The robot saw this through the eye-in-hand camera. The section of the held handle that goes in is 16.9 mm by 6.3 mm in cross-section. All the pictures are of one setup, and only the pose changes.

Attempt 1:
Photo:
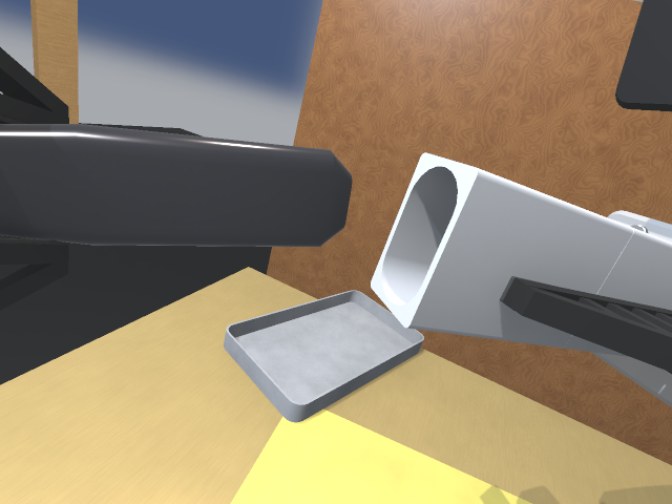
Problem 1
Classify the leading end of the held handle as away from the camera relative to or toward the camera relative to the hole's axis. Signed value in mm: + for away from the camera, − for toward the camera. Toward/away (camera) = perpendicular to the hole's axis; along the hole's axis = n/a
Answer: 11.6

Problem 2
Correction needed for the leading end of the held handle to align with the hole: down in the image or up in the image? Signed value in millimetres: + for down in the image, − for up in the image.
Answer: 2.7

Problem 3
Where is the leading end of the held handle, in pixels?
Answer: (345, 201)

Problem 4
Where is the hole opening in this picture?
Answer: (415, 237)

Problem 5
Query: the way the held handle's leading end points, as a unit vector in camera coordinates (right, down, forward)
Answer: [0.94, 0.00, 0.34]

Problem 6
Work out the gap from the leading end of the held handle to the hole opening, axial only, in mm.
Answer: 8.0 mm

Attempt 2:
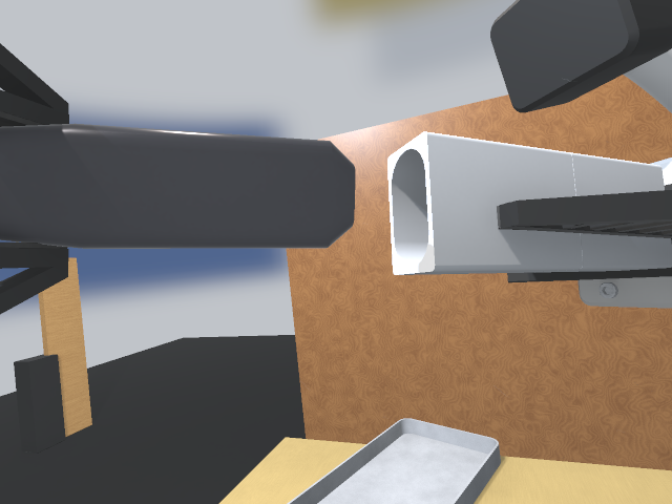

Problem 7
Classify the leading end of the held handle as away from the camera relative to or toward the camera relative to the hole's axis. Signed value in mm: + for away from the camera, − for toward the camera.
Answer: -5.7

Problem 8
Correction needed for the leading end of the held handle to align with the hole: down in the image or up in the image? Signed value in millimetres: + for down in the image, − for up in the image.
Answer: 1.5

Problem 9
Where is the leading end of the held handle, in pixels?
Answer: (351, 196)

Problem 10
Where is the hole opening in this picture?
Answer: (408, 208)

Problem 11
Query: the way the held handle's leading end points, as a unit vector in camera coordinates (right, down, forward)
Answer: [0.97, -0.01, 0.24]

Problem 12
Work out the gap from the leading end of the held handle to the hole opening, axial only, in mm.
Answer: 14.4 mm

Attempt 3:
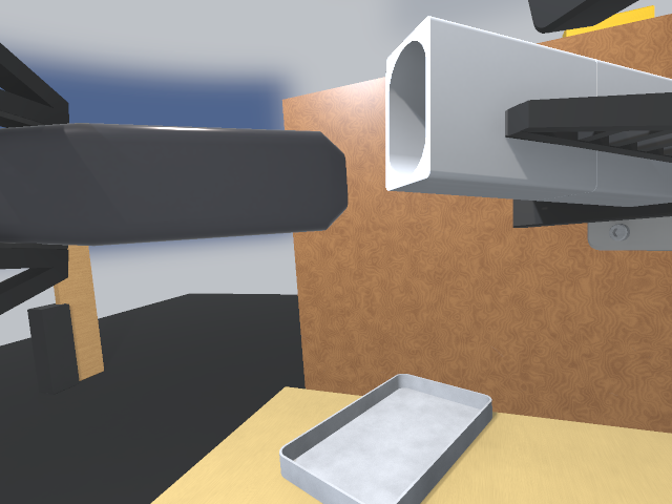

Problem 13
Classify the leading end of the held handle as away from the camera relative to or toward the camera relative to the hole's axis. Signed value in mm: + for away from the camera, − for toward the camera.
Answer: 2.2

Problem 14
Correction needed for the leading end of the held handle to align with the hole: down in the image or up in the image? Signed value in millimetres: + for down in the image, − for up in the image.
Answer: -12.7

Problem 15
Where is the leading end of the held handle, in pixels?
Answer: (342, 181)

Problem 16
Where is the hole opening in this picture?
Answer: (405, 111)

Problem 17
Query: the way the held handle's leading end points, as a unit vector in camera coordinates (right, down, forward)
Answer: [0.93, -0.08, 0.36]

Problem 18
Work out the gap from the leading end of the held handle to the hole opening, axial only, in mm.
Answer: 9.2 mm

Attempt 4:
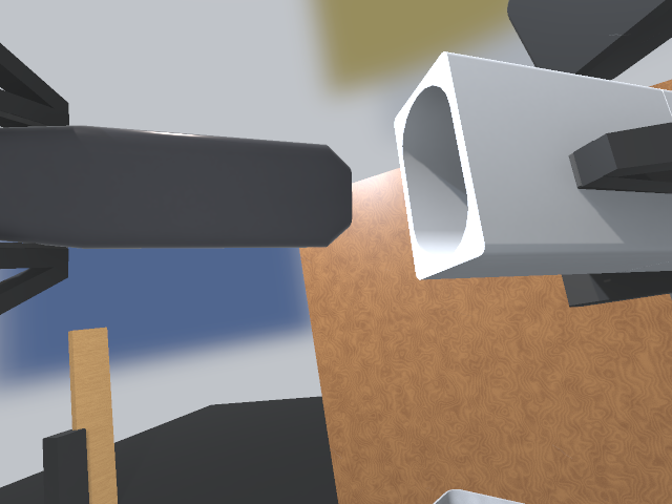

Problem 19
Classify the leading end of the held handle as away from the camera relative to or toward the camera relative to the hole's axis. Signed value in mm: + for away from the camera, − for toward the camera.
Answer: 17.6

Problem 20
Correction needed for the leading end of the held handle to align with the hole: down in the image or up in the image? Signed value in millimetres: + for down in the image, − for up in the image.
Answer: -4.0

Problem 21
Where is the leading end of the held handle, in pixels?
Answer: (348, 197)

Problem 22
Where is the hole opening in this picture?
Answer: (430, 172)

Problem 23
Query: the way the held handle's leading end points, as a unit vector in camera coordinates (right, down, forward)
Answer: [0.96, -0.01, 0.30]

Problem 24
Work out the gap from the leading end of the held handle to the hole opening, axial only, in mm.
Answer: 4.7 mm

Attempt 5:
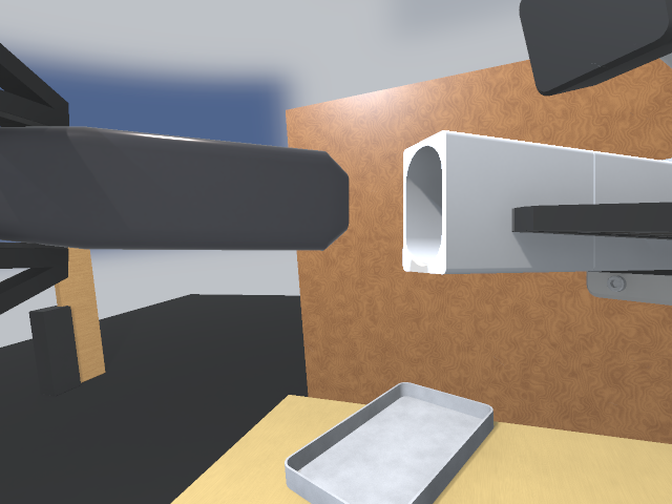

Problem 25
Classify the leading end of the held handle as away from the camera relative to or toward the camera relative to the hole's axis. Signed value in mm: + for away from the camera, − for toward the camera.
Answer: 0.0

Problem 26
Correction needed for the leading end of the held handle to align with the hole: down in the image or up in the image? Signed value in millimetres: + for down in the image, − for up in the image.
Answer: 0.0

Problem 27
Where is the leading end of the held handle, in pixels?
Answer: (345, 202)

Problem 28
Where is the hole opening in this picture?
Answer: (422, 206)

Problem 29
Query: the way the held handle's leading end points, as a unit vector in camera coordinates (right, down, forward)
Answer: [0.94, 0.00, 0.34]

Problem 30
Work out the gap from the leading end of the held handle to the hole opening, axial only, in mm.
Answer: 15.7 mm
